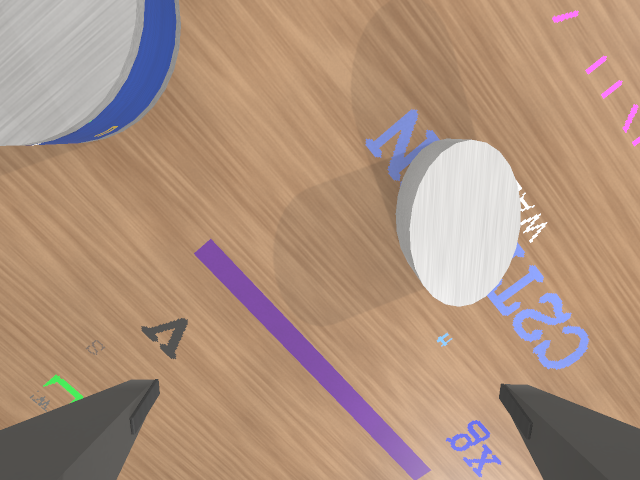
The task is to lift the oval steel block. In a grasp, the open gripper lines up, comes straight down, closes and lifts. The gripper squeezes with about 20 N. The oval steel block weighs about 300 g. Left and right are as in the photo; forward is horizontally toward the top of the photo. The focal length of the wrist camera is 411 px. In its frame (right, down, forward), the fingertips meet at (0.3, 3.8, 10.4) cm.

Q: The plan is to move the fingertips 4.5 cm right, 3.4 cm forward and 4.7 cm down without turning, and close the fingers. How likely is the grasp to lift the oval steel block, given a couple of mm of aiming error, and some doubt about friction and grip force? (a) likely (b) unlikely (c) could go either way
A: a

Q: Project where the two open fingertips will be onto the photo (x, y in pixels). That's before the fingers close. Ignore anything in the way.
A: (332, 215) and (583, 219)

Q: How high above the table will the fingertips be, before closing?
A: 1.6 cm
